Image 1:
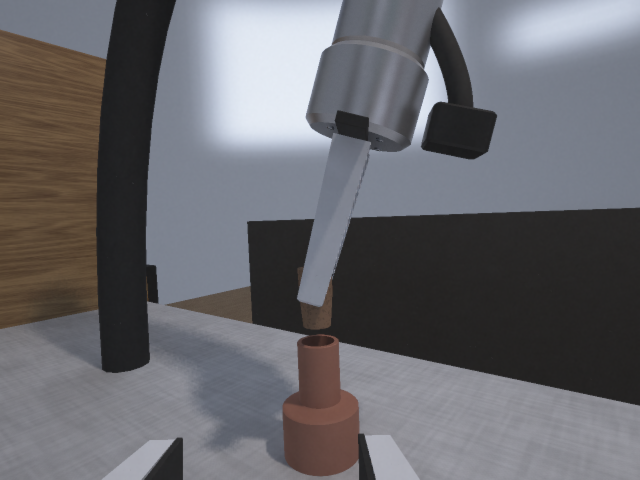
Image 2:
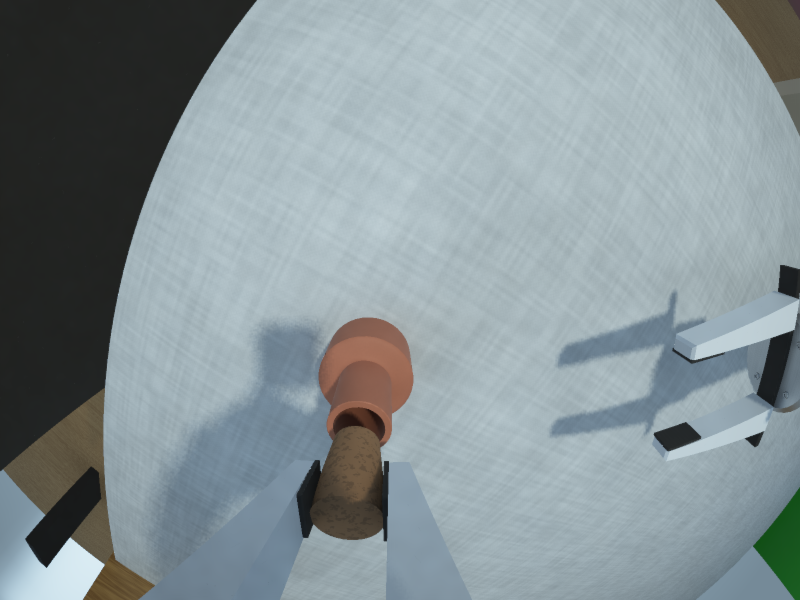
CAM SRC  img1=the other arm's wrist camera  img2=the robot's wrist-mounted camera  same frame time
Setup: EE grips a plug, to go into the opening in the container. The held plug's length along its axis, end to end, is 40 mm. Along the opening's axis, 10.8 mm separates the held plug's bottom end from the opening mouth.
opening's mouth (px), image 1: [317, 340]
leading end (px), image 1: [317, 325]
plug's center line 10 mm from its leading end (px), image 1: [316, 310]
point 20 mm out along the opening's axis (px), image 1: [316, 312]
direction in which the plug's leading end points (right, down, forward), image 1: [0.04, 1.00, 0.06]
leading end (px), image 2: [356, 444]
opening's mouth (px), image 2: [358, 428]
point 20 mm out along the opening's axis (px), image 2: [355, 458]
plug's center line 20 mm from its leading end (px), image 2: [352, 478]
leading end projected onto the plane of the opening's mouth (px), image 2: [358, 428]
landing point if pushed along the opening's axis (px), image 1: [317, 340]
